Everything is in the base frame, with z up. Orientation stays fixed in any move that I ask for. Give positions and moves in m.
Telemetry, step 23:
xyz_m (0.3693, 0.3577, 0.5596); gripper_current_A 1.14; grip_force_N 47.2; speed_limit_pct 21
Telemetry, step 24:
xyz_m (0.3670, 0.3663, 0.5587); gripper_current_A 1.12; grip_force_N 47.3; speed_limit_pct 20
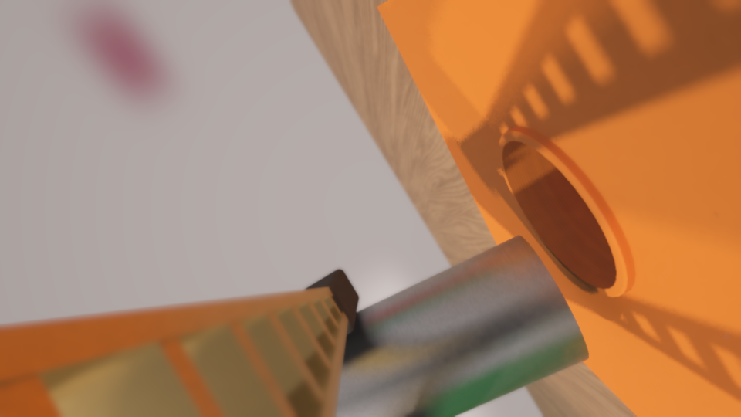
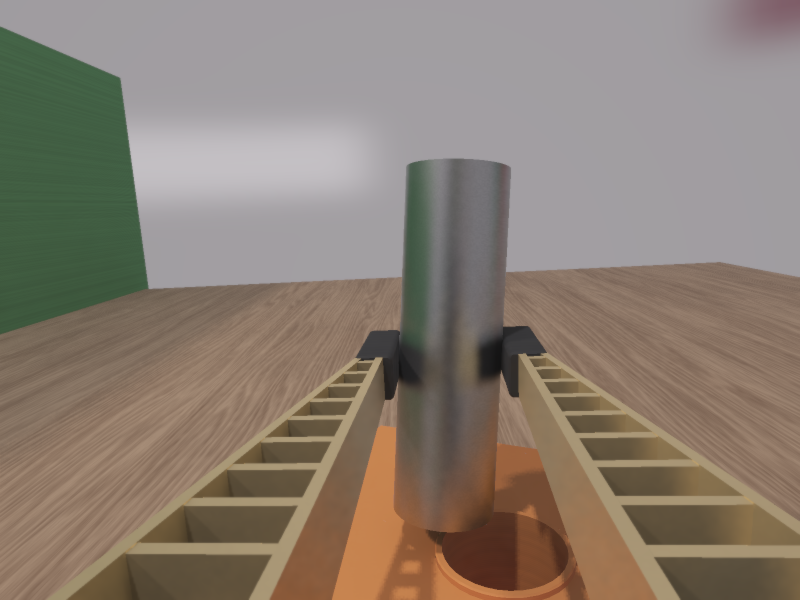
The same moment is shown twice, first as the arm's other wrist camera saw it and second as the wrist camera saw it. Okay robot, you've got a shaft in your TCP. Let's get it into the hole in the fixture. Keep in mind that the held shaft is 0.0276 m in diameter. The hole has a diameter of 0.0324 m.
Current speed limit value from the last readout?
20%
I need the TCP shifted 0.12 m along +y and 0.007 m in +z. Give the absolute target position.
(0.3670, 0.4863, 0.5657)
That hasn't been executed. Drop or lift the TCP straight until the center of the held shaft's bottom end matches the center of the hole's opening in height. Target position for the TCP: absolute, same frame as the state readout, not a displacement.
(0.3670, 0.3663, 0.5522)
